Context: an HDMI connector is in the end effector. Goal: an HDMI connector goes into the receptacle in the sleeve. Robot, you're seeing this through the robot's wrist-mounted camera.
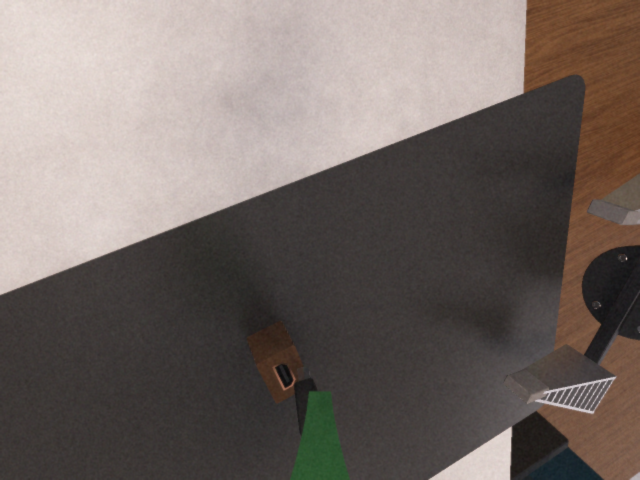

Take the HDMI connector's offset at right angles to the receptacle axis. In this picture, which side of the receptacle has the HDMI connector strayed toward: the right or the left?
It has strayed toward the right.

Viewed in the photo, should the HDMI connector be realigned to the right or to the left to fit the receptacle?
Left

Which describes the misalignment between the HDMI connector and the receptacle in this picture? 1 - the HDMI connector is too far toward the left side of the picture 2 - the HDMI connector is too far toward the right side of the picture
2

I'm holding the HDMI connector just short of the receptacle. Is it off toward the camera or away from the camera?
It's off away from the camera.

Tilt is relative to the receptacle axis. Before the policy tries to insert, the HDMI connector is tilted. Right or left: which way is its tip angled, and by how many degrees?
Right, 14 degrees

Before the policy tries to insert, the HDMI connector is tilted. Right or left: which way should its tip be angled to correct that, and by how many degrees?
Left, 14 degrees

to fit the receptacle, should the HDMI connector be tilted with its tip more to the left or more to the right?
left
